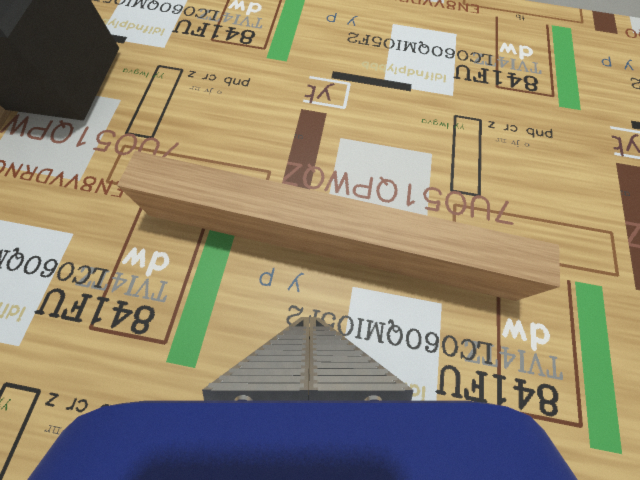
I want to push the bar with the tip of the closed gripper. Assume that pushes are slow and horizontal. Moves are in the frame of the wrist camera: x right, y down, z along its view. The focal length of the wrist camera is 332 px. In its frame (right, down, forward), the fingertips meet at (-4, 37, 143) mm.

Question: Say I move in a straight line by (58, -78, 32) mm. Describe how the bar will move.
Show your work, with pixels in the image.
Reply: The push goes from (309, 327) to (421, 161).
In the image, it goes mostly up.
The center of mass is at (332, 228). Projected to the push's height, it's at (331, 234).
The push's line passes right of the center of mass.
Pushing up, right of the center of mass, turns it counterclockwise.
Answer: It slides, and turns counterclockwise by about 30° (seen from above).
